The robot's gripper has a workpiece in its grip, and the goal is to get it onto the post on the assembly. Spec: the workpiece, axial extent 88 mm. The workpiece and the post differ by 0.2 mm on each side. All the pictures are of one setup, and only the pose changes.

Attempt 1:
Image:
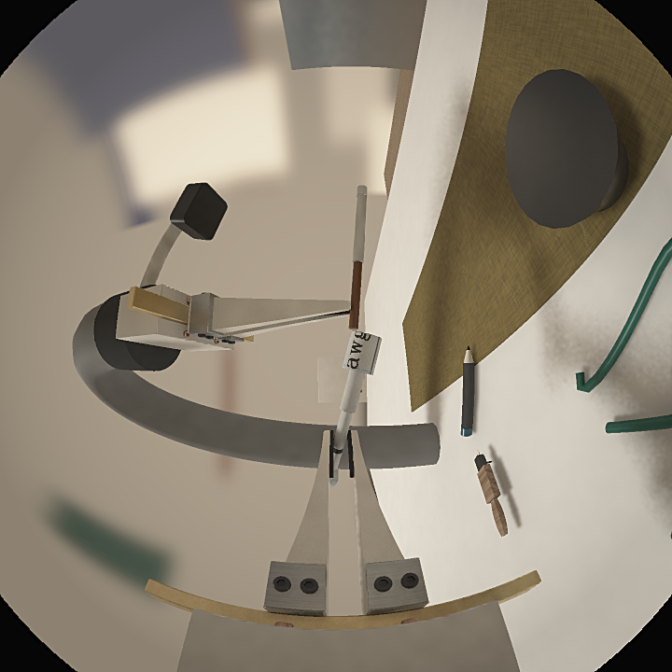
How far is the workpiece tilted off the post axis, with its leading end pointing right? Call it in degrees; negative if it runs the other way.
10

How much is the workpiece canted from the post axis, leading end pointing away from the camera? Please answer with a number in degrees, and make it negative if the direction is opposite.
-3

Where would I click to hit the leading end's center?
x=366, y=335

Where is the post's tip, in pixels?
x=353, y=328

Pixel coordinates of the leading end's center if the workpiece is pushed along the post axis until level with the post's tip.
x=367, y=329

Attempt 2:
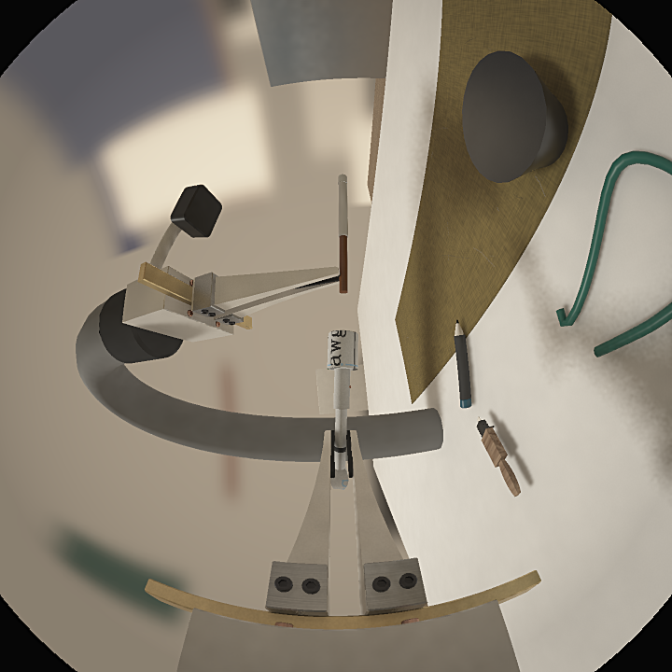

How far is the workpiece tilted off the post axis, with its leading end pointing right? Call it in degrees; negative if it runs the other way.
1

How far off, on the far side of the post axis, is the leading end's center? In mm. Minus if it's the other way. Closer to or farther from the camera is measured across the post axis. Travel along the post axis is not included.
-4

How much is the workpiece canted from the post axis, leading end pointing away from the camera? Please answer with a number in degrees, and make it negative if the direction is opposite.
2

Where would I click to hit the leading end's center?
x=343, y=333

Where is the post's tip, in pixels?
x=343, y=292

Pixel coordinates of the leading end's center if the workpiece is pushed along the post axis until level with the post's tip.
x=343, y=290

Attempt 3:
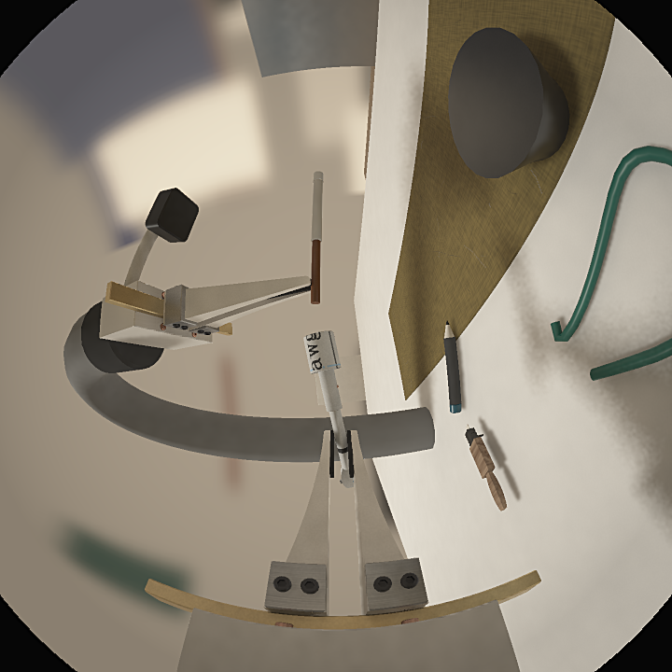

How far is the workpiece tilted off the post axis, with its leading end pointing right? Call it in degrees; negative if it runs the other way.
-12

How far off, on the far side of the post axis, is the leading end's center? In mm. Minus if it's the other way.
1

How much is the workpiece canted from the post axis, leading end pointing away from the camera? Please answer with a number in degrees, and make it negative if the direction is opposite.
1

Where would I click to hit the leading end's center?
x=318, y=334

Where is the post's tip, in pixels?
x=315, y=303

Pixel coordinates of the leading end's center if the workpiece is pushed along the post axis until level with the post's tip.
x=318, y=303

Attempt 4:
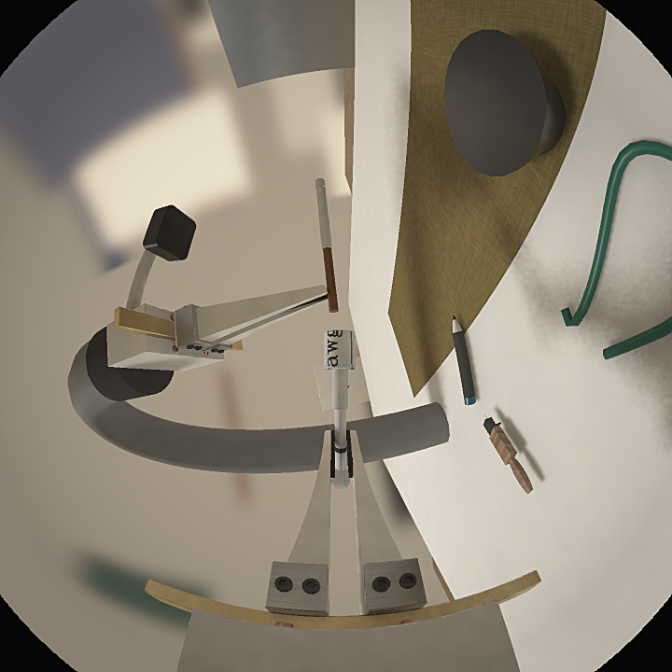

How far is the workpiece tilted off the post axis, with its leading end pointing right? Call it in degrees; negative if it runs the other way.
6

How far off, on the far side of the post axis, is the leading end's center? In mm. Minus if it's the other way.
1

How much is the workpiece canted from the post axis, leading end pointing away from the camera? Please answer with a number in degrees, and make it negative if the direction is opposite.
1

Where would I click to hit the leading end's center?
x=339, y=332

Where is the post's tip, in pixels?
x=333, y=311

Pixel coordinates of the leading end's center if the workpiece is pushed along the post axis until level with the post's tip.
x=337, y=311

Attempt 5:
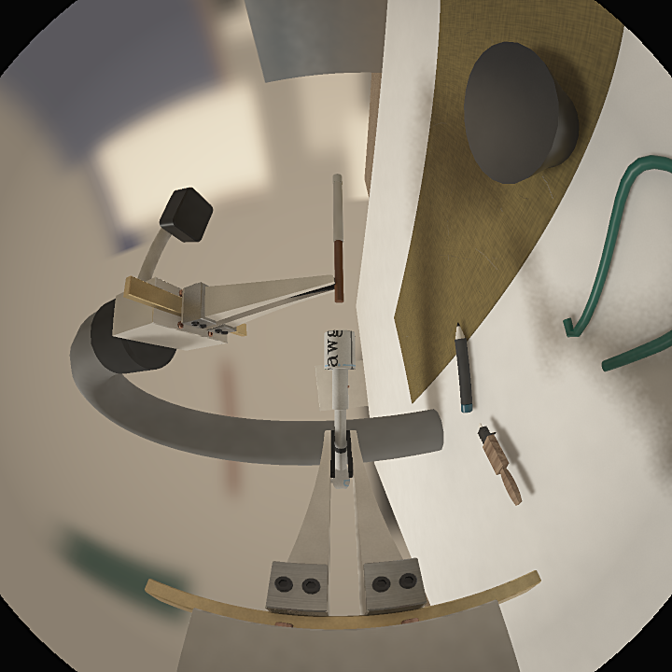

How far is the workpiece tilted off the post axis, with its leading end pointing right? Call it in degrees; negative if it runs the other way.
0

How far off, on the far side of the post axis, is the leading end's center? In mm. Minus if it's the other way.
0

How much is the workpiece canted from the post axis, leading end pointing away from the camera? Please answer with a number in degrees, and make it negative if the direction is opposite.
0

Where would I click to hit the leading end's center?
x=339, y=332

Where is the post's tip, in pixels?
x=339, y=301

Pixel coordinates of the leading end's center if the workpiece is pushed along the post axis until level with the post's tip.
x=339, y=301

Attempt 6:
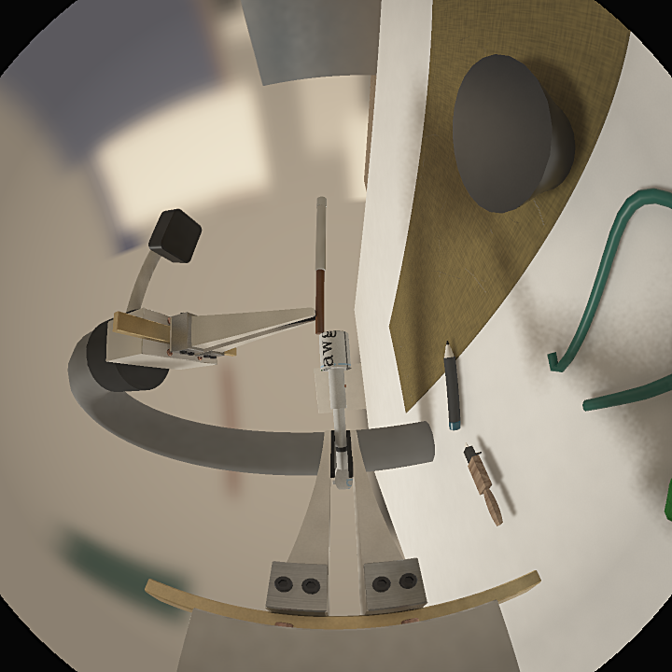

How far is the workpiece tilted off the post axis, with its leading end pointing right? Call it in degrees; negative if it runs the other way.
-3

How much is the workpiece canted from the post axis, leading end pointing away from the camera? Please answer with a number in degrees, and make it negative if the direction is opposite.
5

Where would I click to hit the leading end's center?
x=333, y=334

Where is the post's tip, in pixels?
x=319, y=333

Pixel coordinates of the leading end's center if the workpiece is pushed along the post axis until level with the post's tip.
x=333, y=333

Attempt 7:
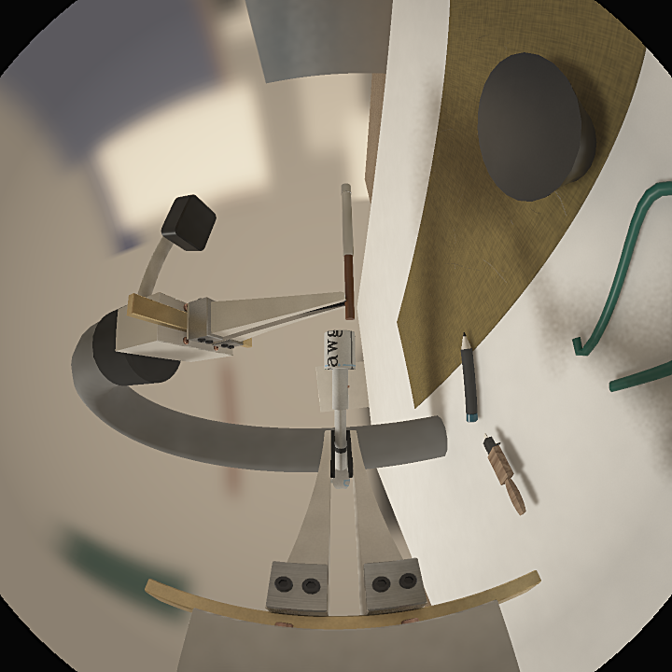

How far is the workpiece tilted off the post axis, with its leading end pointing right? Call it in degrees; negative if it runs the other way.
0

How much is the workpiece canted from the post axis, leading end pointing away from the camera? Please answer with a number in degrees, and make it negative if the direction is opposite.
0

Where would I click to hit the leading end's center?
x=339, y=332

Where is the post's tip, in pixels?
x=350, y=319

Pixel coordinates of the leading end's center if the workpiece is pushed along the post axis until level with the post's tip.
x=339, y=319

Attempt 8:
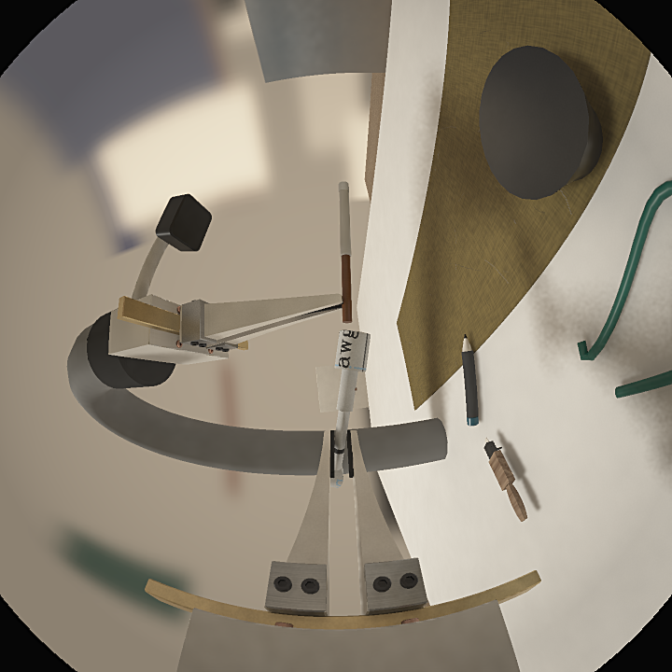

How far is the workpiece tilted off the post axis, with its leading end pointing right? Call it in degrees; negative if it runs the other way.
9

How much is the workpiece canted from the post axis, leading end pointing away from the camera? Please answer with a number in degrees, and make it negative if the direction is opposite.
-4

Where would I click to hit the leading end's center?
x=355, y=332

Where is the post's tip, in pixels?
x=347, y=322

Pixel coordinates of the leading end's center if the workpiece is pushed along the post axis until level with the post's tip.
x=354, y=322
